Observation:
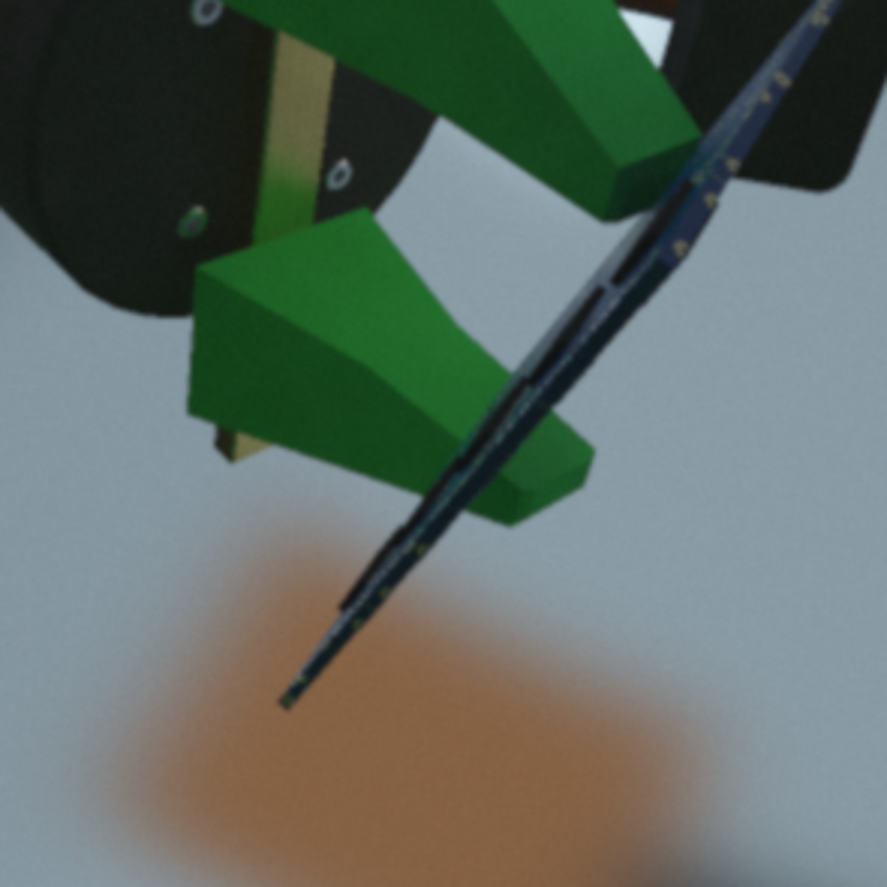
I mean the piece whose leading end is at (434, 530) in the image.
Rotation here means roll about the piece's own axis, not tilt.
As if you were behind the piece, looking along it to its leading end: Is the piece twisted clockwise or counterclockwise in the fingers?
counterclockwise
